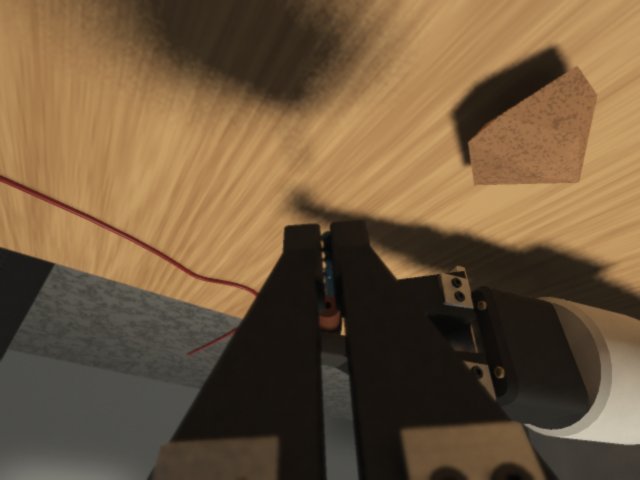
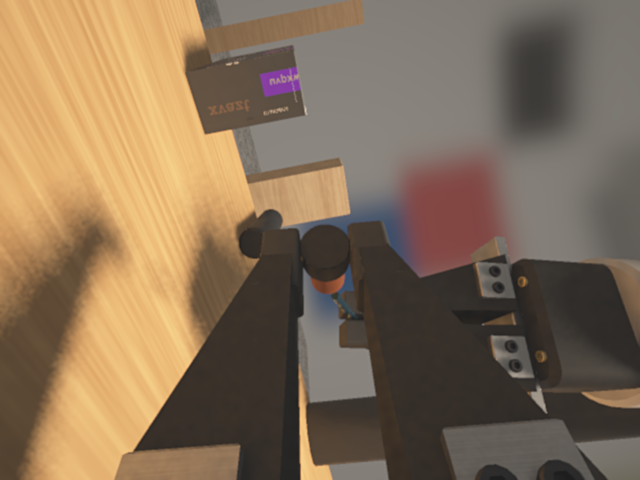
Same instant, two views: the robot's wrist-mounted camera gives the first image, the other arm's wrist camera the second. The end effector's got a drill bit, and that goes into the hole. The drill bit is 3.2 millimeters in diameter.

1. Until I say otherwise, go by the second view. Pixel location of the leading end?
(335, 295)
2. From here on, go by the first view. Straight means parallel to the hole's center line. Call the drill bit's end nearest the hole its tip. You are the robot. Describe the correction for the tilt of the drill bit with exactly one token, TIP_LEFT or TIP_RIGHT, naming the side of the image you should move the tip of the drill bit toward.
TIP_LEFT
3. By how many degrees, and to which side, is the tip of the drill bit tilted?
2° to the right
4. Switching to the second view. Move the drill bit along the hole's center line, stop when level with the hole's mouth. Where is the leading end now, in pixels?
(334, 280)
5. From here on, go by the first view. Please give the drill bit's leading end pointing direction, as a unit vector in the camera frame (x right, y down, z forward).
[0.05, 0.41, 0.91]
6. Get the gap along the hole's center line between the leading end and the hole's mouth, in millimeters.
14.7 mm
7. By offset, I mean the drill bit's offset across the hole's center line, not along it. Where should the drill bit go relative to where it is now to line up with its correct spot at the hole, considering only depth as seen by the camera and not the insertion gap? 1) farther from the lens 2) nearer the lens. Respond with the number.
1
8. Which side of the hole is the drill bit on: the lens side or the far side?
the lens side
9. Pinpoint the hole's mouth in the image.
(327, 305)
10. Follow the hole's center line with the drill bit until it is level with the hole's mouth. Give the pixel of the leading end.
(329, 310)
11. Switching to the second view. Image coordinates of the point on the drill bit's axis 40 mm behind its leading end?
(354, 319)
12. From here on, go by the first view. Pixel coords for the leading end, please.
(330, 293)
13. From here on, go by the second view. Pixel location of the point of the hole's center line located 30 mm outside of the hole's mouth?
(329, 305)
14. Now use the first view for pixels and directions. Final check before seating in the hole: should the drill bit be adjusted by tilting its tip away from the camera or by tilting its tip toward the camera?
It should be adjusted by tilting its tip 12° toward the camera.
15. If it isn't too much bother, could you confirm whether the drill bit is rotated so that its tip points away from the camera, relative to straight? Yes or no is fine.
Yes
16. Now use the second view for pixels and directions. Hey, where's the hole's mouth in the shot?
(327, 278)
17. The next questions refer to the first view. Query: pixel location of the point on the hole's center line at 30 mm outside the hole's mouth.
(327, 267)
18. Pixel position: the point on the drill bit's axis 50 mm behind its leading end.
(325, 241)
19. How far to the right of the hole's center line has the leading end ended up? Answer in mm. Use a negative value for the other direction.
1.1
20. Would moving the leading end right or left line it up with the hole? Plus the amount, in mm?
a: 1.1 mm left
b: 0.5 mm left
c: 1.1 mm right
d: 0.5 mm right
a
